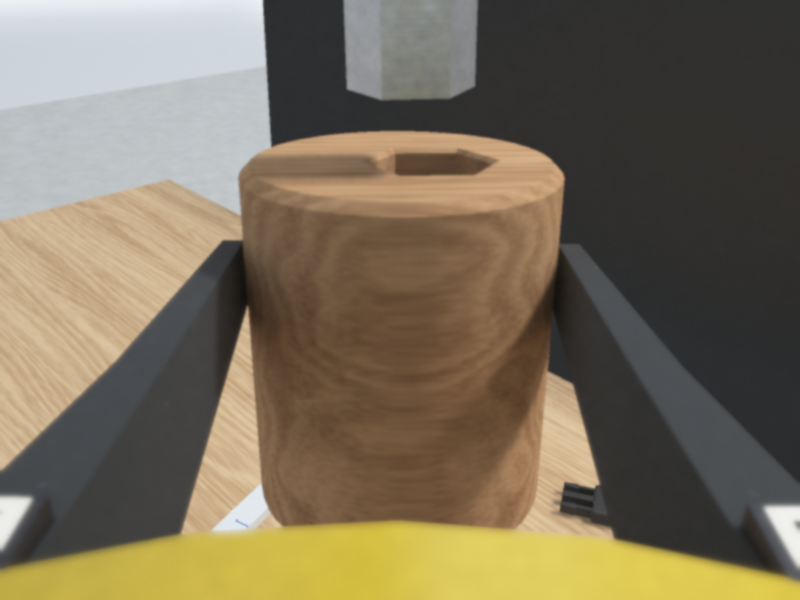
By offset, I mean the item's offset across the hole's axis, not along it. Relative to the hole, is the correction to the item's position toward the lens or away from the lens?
Away from the lens
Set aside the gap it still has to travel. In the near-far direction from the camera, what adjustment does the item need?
Move it farther from the camera.
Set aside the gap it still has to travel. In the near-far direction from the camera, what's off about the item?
It's too near the camera.
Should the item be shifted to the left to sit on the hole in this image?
No
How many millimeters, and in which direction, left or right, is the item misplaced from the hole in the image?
3.2 mm, left
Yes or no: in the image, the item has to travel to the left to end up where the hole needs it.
No
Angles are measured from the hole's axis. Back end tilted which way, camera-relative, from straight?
Toward the camera.
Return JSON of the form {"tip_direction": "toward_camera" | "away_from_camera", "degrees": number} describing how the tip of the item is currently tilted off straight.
{"tip_direction": "away_from_camera", "degrees": 3.0}
